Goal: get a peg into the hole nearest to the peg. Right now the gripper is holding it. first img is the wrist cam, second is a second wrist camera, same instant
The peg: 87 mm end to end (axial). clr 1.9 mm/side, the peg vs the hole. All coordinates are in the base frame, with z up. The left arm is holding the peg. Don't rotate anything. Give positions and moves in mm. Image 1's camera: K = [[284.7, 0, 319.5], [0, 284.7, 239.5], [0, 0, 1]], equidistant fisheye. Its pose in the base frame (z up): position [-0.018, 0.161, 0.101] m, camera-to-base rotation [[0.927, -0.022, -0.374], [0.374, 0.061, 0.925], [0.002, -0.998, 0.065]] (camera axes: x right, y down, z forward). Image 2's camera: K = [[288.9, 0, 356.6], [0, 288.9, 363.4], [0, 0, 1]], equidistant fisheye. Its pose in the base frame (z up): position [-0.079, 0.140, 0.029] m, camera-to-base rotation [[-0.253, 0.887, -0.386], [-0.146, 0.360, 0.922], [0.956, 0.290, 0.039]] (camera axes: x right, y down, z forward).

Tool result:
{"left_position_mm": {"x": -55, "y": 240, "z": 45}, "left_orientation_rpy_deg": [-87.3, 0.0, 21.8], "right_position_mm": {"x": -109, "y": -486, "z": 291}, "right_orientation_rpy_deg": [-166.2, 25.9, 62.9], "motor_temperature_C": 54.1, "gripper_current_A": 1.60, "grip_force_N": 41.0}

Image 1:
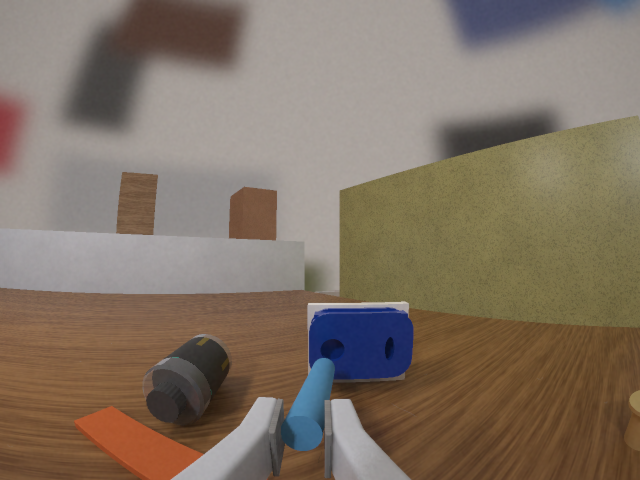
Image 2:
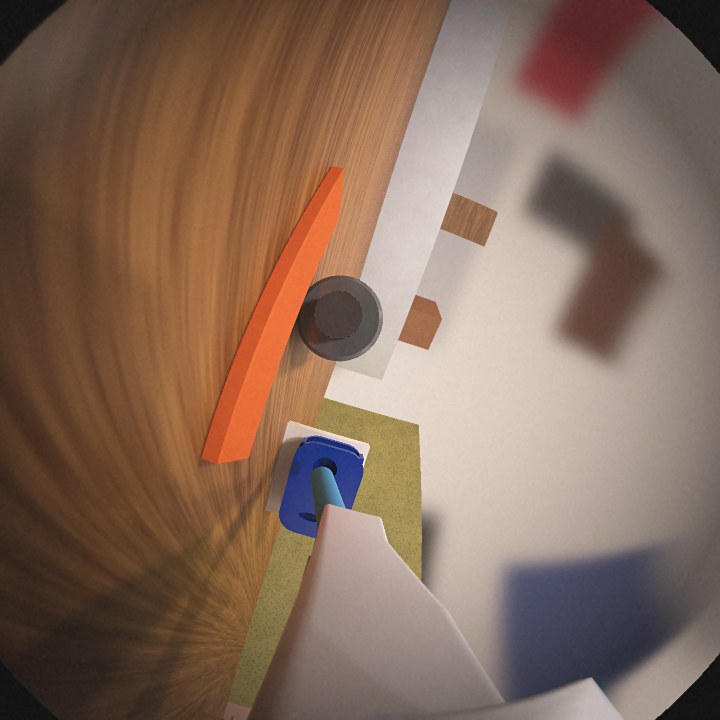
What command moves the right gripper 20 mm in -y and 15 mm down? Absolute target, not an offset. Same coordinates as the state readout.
{"x": -109, "y": -506, "z": 276}
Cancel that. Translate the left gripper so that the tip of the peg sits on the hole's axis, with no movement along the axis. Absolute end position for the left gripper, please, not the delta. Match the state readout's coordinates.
{"x": -50, "y": 242, "z": 46}
